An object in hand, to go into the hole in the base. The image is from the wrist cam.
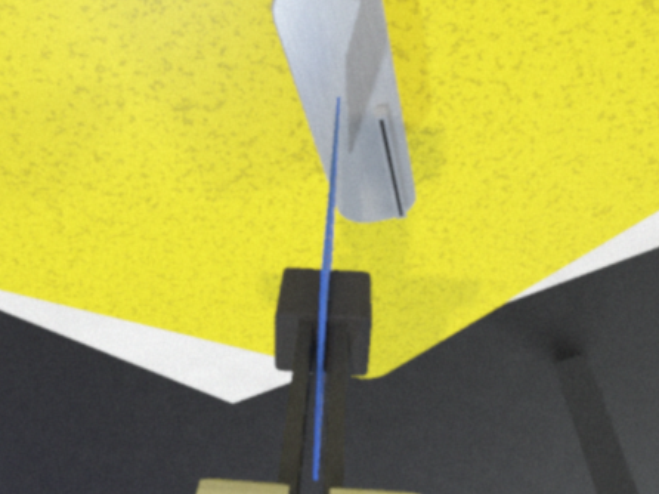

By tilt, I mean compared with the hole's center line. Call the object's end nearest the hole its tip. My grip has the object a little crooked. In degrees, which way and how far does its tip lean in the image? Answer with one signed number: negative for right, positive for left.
-3°

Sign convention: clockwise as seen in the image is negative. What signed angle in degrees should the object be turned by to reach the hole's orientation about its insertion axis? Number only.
14

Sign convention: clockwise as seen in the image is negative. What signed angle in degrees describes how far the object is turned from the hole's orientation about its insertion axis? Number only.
-14

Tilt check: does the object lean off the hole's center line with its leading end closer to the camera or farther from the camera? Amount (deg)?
farther, 22°

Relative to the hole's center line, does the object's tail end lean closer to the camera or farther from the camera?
closer

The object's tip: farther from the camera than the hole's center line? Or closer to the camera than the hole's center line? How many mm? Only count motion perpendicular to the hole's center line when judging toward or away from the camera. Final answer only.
closer, 21 mm

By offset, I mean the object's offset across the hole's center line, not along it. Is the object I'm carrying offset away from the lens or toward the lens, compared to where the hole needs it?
It's offset toward the lens.
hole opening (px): (392, 172)
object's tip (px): (335, 175)
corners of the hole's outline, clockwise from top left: (379, 121), (383, 120), (403, 214), (399, 215)
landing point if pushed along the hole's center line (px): (331, 139)
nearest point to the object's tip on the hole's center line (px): (398, 207)
